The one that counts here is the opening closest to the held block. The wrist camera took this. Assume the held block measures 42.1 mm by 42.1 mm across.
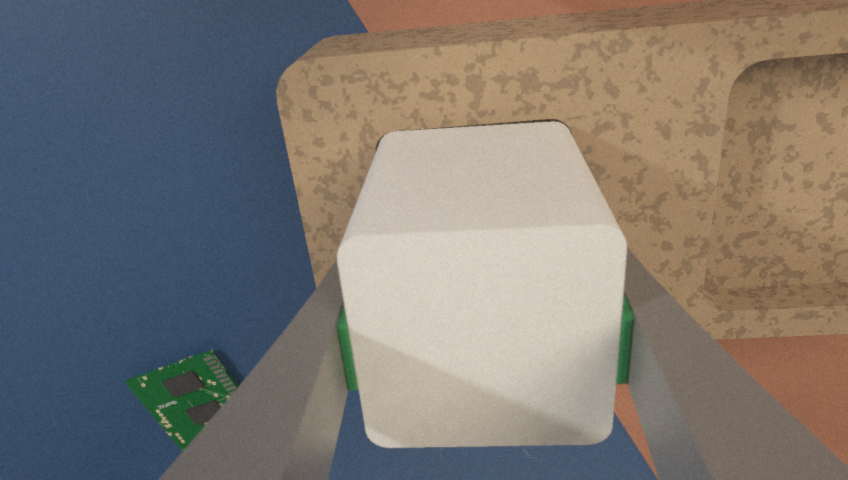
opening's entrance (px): (476, 215)
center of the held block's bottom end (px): (476, 214)
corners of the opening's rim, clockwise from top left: (372, 132), (572, 117), (570, 289), (395, 298)
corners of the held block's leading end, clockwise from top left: (377, 132), (571, 120), (566, 288), (396, 294)
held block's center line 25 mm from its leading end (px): (479, 268)
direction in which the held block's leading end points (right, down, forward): [0.06, -0.46, 0.89]
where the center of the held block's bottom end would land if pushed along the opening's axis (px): (476, 209)
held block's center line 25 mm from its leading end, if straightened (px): (479, 268)
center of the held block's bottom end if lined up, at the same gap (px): (477, 220)
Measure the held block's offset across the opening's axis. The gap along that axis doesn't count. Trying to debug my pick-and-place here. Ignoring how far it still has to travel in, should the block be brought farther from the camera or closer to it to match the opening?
Farther
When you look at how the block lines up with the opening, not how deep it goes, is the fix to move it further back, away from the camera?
Yes
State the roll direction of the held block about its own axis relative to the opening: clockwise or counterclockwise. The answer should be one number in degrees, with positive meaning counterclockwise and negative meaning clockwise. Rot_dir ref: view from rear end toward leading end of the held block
-1.0
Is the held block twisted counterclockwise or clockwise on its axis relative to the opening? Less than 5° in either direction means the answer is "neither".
neither
